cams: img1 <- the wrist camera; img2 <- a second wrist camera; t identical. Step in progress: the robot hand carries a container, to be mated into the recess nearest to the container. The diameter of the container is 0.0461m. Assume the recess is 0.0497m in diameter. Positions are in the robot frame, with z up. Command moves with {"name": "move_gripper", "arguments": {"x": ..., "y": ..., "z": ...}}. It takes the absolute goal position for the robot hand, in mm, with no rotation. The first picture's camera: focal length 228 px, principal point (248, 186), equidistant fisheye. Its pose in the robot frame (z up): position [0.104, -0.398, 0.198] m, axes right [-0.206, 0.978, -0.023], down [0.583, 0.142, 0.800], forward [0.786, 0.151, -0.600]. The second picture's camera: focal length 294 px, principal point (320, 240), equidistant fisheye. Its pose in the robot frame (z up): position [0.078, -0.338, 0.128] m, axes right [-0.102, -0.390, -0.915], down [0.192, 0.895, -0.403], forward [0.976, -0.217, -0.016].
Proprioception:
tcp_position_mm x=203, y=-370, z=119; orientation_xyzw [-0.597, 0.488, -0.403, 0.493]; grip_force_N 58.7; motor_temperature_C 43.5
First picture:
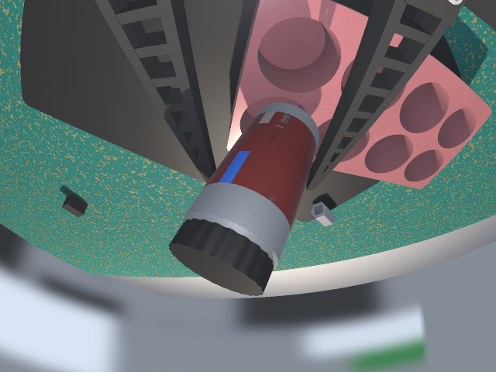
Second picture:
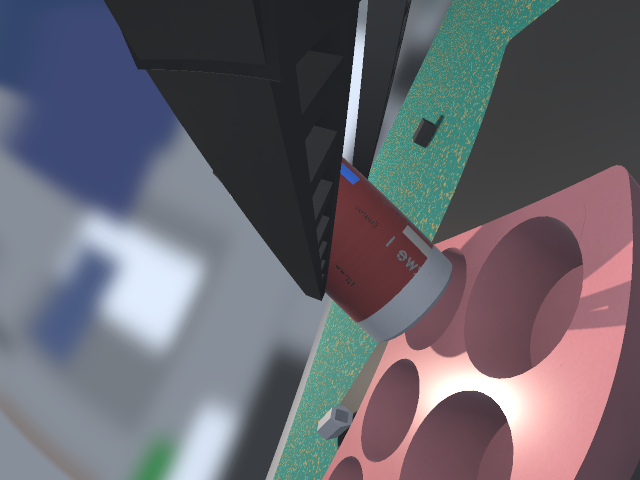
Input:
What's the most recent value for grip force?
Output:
58.7 N
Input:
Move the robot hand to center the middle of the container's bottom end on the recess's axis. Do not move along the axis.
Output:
{"name": "move_gripper", "arguments": {"x": 207, "y": -376, "z": 119}}
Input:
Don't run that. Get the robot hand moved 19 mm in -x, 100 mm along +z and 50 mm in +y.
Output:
{"name": "move_gripper", "arguments": {"x": 184, "y": -320, "z": 219}}
